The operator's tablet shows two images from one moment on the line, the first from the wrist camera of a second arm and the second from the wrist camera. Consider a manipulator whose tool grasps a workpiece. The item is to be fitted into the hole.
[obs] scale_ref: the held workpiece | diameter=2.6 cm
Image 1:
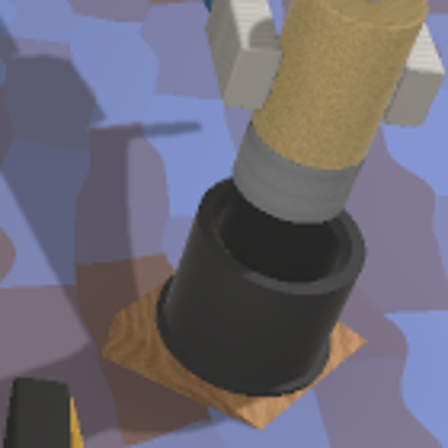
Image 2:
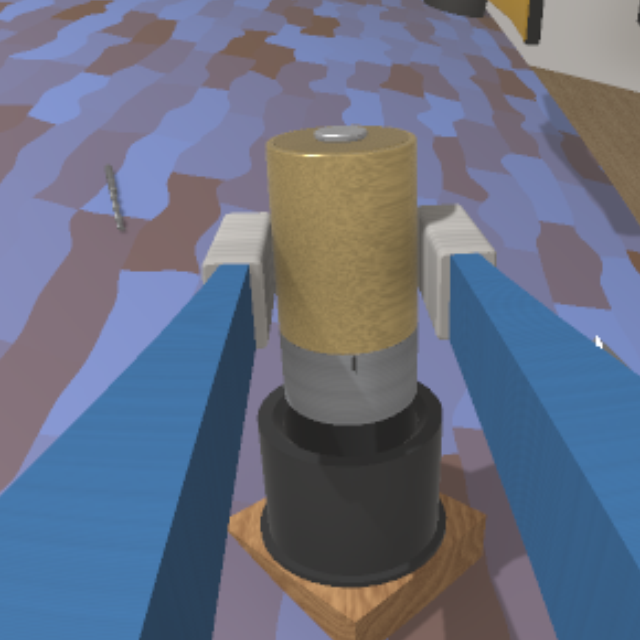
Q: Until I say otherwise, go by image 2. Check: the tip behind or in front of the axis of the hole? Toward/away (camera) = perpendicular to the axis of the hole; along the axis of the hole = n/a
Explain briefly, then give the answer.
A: Image 2: tip at [350, 388], hole at [349, 411]
Image 1: tip at [288, 185], hole at [282, 231]
Let g be the gap along the axis, d the offset away from image 2's camera, and s the offset to the right in image 2
s ≈ 0.3 mm
In image 2 it looks 4.5 mm out along the axis: 0.84 g + 0.54 d = 4.5
In image 1 it looks 10.0 mm out along the axis: 0.78 g - 0.58 d - 0.25 s = 10.0
Solving: g = 8.9 mm, d = -5.5 mm
Answer: In front

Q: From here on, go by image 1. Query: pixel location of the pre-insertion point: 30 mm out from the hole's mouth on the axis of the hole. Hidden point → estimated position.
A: [325, 126]

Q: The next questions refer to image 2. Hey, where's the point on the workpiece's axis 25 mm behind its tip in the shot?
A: [346, 272]

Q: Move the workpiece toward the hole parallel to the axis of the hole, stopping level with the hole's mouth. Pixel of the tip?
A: [351, 425]

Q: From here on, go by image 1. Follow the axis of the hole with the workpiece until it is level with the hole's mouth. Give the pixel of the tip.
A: [277, 214]

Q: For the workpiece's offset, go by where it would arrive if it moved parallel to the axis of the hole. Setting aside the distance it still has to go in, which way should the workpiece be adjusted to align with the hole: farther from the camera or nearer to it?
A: Nearer

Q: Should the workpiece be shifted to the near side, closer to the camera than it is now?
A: Yes

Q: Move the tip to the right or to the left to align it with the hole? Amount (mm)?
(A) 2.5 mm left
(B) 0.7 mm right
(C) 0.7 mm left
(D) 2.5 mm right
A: D

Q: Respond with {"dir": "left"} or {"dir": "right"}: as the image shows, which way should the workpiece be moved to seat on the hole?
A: {"dir": "right"}
